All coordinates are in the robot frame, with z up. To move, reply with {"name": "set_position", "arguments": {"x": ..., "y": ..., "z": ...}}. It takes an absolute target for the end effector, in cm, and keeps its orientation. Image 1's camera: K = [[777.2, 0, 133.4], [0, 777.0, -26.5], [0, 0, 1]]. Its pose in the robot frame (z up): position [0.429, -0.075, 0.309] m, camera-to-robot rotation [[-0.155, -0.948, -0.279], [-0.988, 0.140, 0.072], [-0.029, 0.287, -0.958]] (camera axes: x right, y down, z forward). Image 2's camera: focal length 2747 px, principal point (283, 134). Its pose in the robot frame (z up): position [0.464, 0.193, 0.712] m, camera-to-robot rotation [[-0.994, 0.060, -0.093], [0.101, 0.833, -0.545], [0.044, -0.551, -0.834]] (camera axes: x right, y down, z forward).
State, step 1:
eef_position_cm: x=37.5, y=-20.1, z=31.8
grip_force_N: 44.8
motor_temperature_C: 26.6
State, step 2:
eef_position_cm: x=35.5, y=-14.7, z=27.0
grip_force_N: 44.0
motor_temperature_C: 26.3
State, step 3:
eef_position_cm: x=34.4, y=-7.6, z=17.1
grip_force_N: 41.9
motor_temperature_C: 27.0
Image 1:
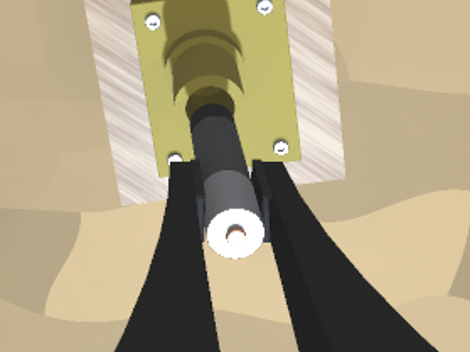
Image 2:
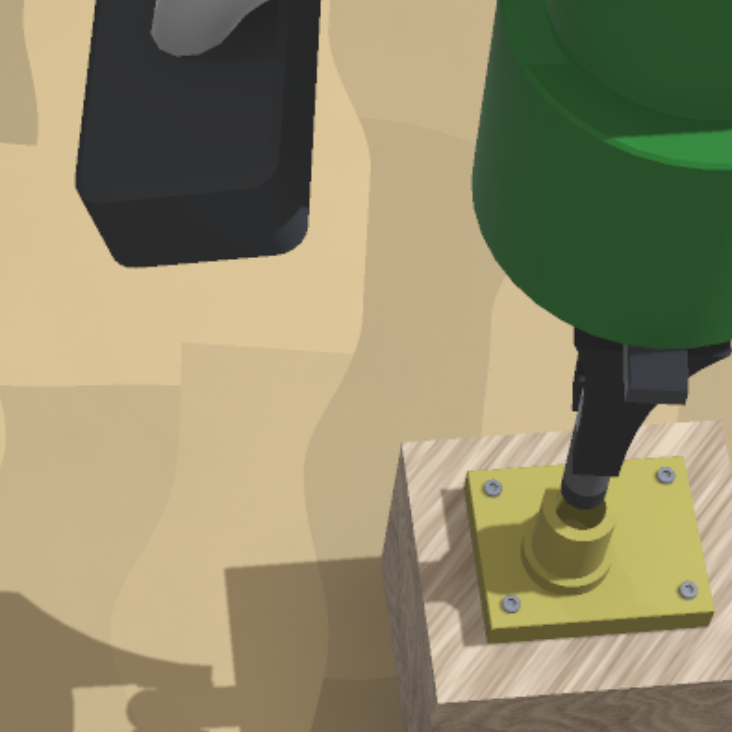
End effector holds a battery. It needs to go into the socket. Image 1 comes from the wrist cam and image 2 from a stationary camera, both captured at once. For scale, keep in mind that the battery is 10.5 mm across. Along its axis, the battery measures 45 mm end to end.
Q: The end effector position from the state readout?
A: x=34.4, y=-7.6, z=17.1
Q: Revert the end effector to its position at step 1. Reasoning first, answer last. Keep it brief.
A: Now at x=34.4, y=-7.6, z=17.1
Move by x=3.1, y=-12.5, z=14.7
x: 34.4 + 3.1 = 37.5
y: -7.6 - 12.5 = -20.1
z: 17.1 + 14.7 = 31.8
=> {"name": "set_position", "arguments": {"x": 37.5, "y": -20.1, "z": 31.8}}
